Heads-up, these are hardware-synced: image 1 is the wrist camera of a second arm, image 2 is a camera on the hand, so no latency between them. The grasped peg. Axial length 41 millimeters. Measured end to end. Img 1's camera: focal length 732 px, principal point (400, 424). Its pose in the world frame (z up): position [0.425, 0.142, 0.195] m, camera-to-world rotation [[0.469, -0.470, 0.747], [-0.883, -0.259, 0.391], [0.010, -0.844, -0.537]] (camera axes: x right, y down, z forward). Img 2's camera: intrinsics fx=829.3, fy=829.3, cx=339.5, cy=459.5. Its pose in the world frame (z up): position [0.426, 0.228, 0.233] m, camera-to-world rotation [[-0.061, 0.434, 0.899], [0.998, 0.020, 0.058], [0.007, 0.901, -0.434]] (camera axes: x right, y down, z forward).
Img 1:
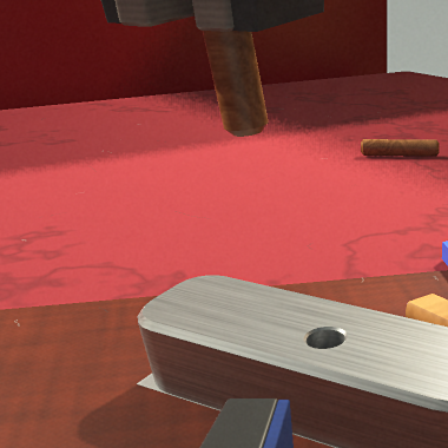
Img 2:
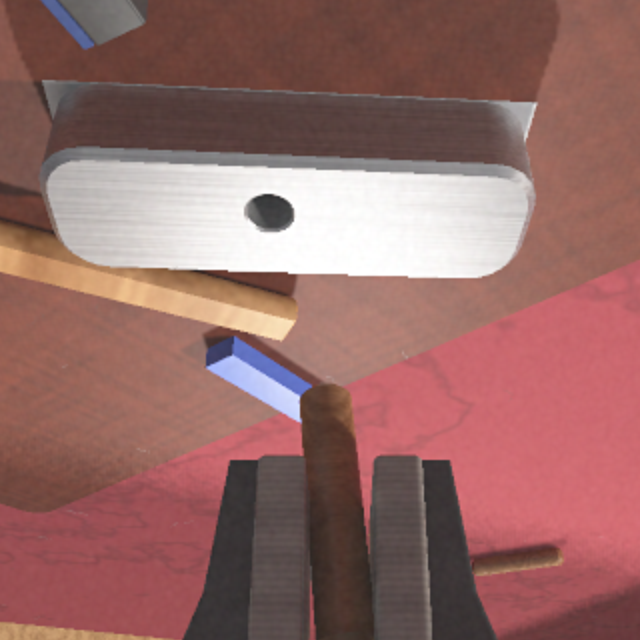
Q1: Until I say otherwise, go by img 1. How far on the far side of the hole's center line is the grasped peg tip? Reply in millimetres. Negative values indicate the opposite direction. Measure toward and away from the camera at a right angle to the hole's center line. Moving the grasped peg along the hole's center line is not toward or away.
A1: +3.5

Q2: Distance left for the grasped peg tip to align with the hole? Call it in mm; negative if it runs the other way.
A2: -9.9

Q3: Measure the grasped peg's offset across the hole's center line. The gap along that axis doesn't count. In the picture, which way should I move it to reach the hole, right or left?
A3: right

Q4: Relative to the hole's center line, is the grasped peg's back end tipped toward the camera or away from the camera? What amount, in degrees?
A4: away, 2.4°

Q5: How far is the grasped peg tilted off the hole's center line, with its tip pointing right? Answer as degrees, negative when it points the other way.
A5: +3.1
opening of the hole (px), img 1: (325, 337)
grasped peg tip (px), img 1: (247, 132)
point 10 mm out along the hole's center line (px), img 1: (320, 295)
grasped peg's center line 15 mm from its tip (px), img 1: (229, 41)
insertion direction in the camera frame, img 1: [0.03, 0.80, 0.60]
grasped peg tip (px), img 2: (324, 392)
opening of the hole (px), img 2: (269, 214)
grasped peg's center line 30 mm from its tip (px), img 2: (340, 571)
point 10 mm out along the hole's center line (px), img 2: (267, 253)
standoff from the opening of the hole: 42.5 mm
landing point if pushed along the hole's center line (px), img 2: (324, 202)
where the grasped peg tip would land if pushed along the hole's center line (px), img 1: (278, 334)

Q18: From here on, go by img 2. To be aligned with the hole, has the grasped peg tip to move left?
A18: yes
